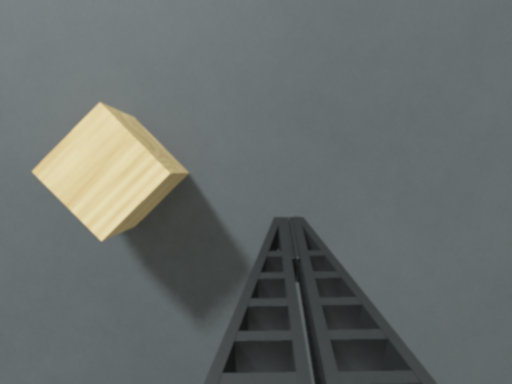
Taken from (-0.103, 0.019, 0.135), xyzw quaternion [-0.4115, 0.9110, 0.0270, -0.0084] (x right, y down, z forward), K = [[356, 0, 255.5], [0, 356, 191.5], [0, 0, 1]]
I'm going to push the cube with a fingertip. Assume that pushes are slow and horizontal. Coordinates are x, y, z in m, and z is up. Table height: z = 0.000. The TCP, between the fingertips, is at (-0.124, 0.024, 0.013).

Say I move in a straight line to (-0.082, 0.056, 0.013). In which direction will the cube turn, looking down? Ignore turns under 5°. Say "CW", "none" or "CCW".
CW

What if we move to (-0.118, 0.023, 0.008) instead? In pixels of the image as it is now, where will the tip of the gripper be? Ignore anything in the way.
(277, 210)

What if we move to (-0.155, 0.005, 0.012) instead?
(385, 256)

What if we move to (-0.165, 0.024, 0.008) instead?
(360, 309)

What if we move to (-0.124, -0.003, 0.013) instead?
(346, 175)

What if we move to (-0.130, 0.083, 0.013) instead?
(171, 351)
